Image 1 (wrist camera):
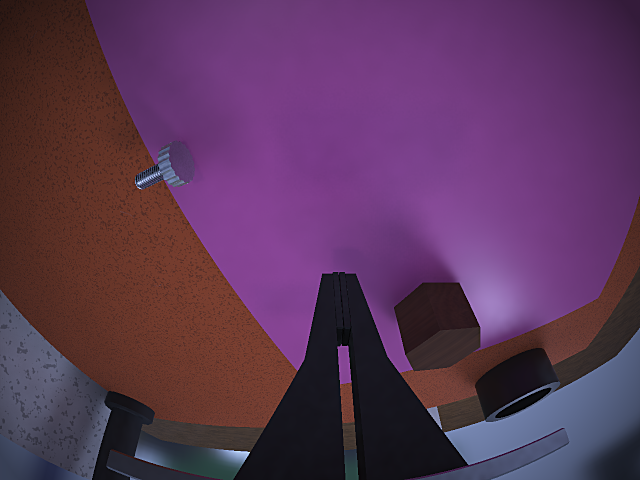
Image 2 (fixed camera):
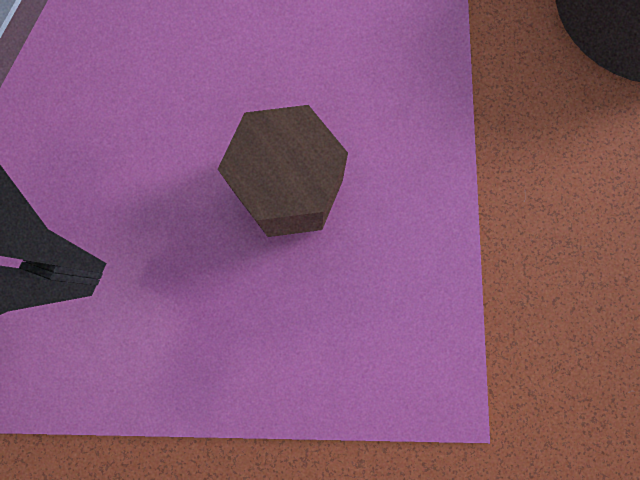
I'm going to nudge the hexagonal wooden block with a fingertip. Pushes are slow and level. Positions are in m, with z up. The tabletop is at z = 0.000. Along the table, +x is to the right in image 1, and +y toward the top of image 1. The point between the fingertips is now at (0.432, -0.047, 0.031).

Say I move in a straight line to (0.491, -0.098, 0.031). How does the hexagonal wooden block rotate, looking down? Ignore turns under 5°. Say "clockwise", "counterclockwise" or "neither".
neither
